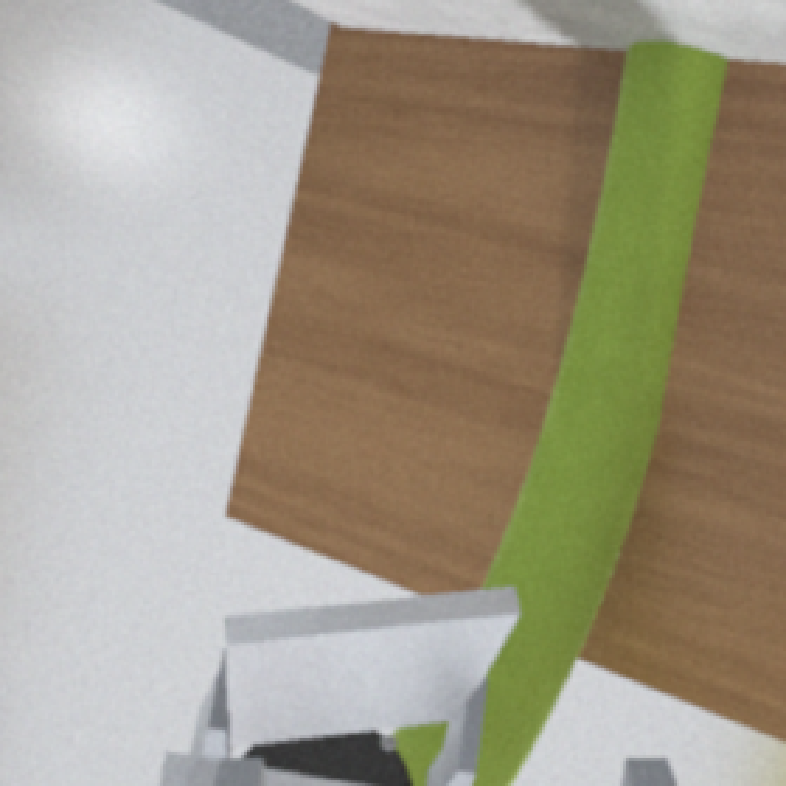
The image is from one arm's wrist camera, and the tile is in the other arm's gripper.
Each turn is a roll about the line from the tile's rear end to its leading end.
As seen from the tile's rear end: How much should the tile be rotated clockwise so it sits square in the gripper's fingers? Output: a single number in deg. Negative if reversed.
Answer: -17

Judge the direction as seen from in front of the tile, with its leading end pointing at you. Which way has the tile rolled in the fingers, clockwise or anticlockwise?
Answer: anticlockwise

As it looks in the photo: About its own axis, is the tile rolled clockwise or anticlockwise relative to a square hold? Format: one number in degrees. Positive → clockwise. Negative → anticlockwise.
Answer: -17

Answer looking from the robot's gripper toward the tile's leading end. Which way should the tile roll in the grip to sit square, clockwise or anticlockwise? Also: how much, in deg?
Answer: anticlockwise, 17°
